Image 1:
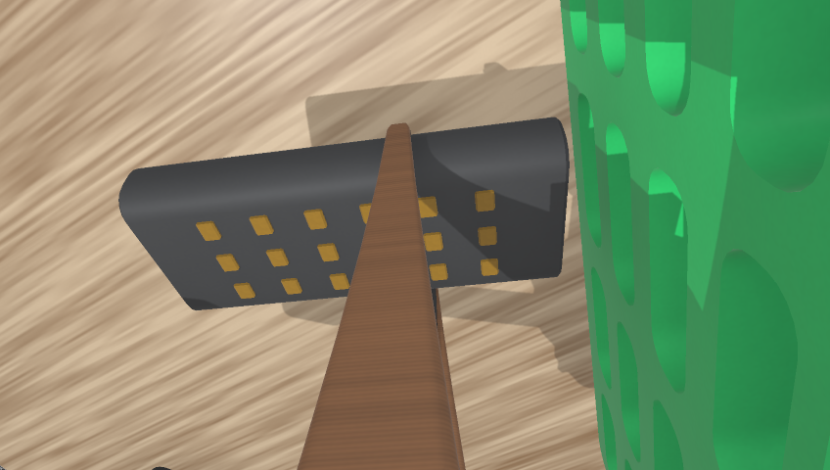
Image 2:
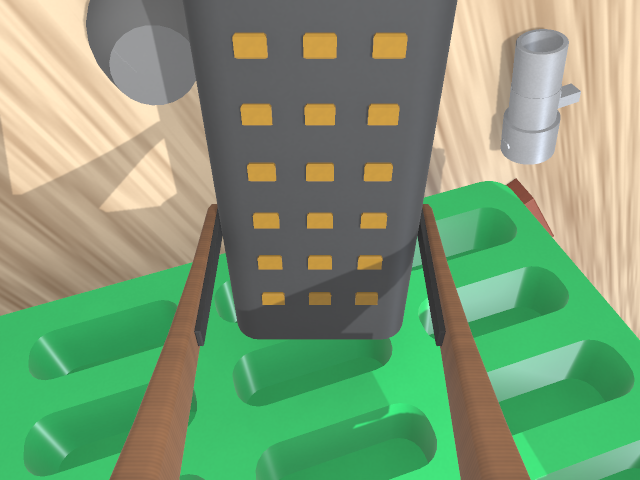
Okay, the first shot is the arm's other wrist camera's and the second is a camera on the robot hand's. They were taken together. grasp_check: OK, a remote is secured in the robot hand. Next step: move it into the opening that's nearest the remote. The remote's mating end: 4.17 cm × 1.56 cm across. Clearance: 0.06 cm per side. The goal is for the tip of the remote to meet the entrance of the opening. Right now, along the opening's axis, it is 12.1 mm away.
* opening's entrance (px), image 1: [620, 218]
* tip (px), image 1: [558, 202]
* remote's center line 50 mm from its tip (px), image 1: [344, 225]
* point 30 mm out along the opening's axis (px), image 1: [485, 241]
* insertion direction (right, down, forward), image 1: [0.97, -0.17, -0.14]
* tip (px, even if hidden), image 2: [320, 316]
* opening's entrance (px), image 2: [312, 360]
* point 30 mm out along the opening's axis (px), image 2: [301, 289]
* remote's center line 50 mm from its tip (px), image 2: [320, 158]
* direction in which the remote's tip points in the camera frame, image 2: [0.00, 0.70, 0.71]
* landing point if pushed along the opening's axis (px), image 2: [323, 342]
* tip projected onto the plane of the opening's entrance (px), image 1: [613, 193]
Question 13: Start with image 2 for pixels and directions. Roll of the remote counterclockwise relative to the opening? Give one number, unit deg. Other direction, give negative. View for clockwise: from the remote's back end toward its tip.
-17.4
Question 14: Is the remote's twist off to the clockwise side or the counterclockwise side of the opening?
clockwise
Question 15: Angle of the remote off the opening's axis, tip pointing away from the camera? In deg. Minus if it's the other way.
-0.7
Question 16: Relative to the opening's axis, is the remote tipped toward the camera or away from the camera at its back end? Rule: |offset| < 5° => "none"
none
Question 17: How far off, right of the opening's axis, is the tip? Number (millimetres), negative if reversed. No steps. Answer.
3.5
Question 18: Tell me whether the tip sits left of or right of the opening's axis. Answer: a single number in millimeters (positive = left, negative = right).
-3.5
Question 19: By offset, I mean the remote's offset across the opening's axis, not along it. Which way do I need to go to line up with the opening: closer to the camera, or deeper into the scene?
Closer to the camera.
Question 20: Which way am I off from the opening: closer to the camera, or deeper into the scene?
Deeper into the scene.
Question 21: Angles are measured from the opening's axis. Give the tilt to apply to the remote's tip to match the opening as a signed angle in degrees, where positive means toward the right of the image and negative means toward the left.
+4.6°
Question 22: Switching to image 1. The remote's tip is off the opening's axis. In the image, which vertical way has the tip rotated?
Down
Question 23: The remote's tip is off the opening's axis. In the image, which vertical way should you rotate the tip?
Up
